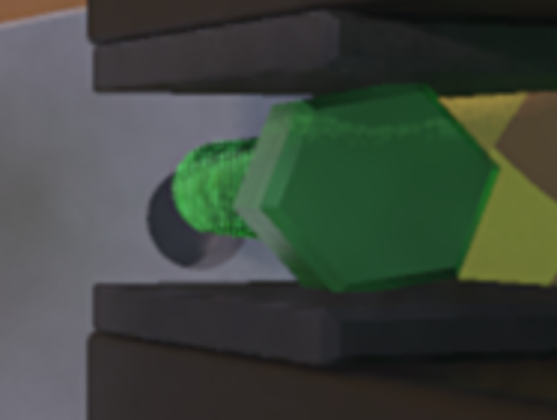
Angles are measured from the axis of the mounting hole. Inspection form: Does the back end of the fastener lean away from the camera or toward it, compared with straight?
The back end leans 8° toward the camera.
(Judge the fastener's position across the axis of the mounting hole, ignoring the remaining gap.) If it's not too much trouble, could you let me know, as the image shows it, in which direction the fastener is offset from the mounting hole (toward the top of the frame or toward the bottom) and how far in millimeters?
Toward the top of the frame, 1.9 mm
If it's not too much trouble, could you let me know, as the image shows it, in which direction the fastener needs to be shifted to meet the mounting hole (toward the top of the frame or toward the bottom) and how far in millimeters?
Toward the bottom of the frame, 1.9 mm
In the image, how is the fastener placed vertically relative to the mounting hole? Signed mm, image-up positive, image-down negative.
+1.9 mm
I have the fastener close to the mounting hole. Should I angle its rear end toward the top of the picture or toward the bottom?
Top
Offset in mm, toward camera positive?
3.1 mm
